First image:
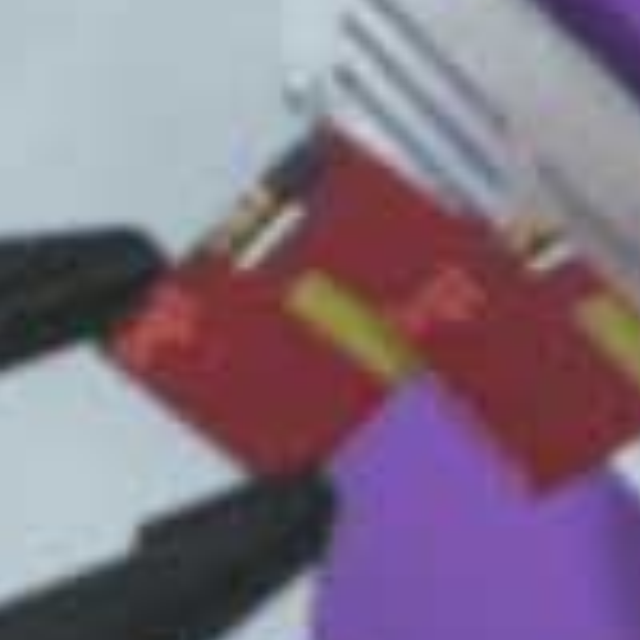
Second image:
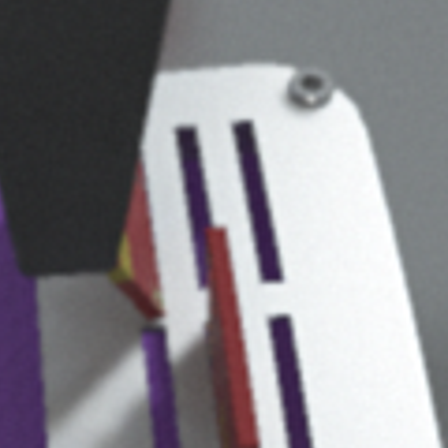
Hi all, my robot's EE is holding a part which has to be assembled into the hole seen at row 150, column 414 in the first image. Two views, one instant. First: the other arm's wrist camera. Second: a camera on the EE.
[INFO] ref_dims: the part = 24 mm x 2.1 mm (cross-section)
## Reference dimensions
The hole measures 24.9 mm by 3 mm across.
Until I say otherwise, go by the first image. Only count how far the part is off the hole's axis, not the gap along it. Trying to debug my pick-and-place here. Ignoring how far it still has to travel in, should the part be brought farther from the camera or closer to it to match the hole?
Farther
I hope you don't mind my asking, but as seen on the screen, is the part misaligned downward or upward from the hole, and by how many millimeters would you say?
Downward, 3.4 mm
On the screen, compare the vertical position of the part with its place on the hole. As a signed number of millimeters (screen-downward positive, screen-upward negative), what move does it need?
-3.4 mm
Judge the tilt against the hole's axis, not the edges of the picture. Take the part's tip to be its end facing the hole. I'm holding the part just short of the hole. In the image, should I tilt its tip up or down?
Down
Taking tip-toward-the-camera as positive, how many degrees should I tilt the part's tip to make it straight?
-6 degrees
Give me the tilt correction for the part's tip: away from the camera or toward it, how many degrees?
Away from the camera, 6°
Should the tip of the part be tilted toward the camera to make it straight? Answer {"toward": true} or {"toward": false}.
{"toward": false}
